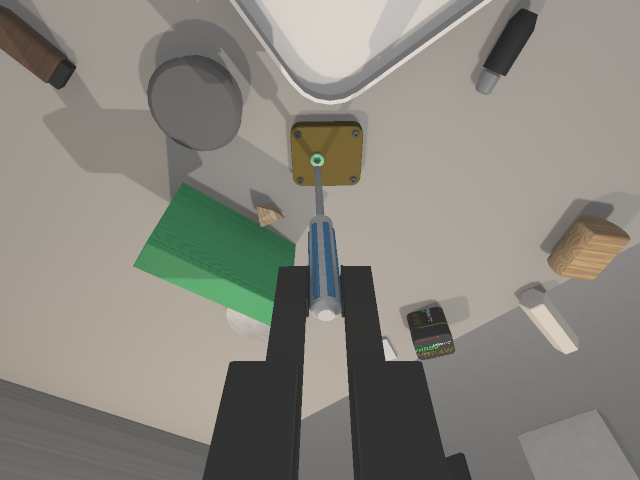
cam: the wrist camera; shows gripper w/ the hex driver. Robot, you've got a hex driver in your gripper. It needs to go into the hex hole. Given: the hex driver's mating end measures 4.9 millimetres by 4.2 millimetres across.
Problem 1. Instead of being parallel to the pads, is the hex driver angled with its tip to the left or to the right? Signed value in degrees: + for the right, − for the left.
-2
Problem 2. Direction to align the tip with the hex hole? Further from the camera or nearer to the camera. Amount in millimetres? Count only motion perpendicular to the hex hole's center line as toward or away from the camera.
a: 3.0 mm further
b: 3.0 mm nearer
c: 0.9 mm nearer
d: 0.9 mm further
b
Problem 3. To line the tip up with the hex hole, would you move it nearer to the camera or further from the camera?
nearer
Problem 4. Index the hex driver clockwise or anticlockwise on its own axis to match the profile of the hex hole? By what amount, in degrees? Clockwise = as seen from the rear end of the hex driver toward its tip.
Unclear from this view: probably between 22° clockwise and 17° anticlockwise. I'd look again from closer, or from another side.
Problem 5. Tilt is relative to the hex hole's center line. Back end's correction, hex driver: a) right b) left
b
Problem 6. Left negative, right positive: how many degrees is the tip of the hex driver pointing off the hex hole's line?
-2°
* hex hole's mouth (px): (317, 160)
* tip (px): (317, 168)
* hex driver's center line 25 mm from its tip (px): (318, 185)
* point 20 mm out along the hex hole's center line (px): (317, 173)
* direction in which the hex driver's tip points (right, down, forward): [-0.03, -0.62, 0.78]
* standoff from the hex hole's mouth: 6.6 mm
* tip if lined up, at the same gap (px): (317, 164)
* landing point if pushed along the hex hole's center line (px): (317, 164)
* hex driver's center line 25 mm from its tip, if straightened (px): (317, 185)
